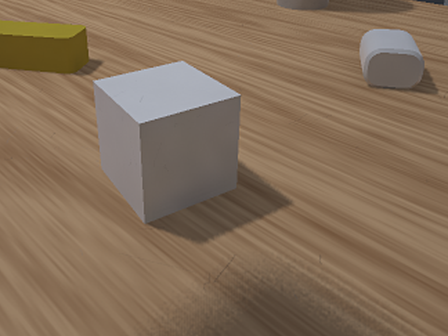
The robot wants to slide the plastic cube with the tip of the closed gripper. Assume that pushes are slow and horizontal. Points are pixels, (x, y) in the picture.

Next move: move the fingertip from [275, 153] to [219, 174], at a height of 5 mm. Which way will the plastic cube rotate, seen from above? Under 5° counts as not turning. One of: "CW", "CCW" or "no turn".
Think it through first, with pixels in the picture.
In the picture, it goes mostly left.
The center of mass is at [165, 135]. Projected to the push's height, it's at [166, 167].
The push's line passes below the center of mass.
Pushing left, below the center of mass, turns it clockwise.
Answer: CW
